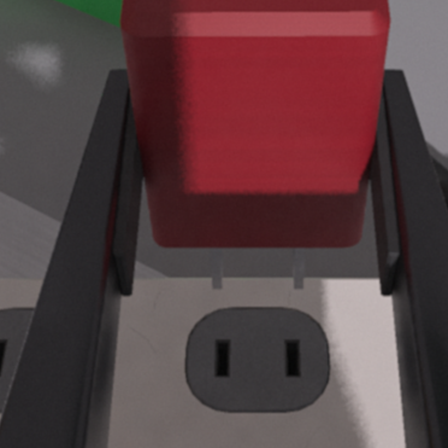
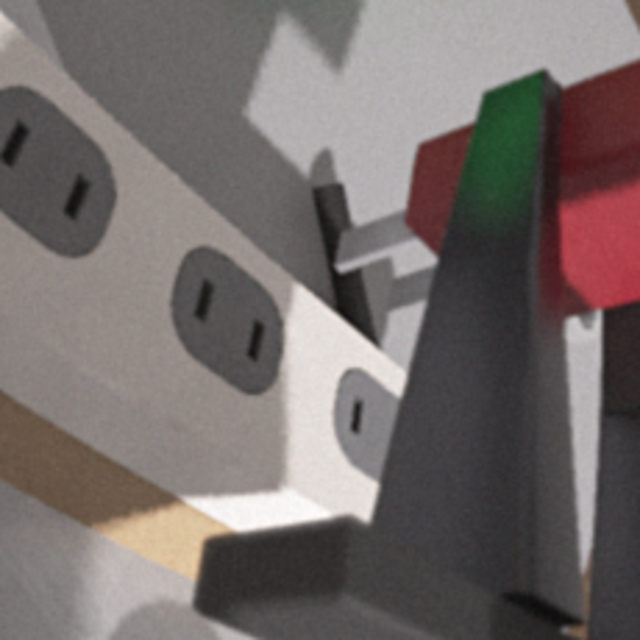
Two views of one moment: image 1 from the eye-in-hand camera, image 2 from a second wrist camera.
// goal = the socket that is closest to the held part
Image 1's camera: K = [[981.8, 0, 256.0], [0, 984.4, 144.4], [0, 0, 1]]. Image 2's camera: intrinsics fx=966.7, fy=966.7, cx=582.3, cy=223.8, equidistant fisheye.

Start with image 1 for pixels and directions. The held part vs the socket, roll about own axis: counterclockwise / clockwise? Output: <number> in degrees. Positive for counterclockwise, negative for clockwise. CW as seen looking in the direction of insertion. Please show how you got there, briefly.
Across its leading end, its midline runs from (213, 273) to (302, 273)
Matched to the socket, that would run from (213, 273) to (302, 273)
So it's rolled about 0°
Answer: 0
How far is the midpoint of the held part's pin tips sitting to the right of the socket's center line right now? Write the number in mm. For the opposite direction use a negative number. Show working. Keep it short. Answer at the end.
Leading end at (257, 273), socket at (257, 357)
Gap along the axis ≈ 28.4 mm
Pushed straight in, it lands at (258, 357)
Its miss has a component of 0.6 px right
Scale that way ≈ 5.52 px/mm
Offset = 0.6 / 5.52 = 0.1 mm
Answer: +0.1
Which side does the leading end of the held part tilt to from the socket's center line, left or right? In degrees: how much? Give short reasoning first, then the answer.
Leading end at (257, 273)
50 mm back along its center line: (255, 48)
If it were straight, that would be at (257, 47)
The difference has a component of 1.3 px left
At about 8.34 px/mm, that's 1.3 / 8.34 = 0.2 mm
Its tail end leans asin(0.2 / 50) = 0° that way
Answer: 0°
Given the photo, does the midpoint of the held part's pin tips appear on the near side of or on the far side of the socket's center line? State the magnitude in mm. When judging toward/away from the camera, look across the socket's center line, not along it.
0.0 mm
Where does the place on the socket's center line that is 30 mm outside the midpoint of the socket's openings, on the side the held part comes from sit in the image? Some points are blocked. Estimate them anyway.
(257, 267)
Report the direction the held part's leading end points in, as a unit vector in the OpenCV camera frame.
[0.01, 0.64, 0.77]
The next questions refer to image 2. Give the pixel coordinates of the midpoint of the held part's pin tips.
(365, 276)
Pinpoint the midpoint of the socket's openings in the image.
(230, 321)
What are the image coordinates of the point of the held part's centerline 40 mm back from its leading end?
(608, 195)
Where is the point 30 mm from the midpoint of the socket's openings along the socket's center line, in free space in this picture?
(373, 273)
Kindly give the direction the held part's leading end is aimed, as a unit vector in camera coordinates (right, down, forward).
[-0.89, 0.29, 0.35]
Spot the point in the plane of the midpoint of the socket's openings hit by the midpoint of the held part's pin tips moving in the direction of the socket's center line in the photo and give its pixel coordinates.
(231, 321)
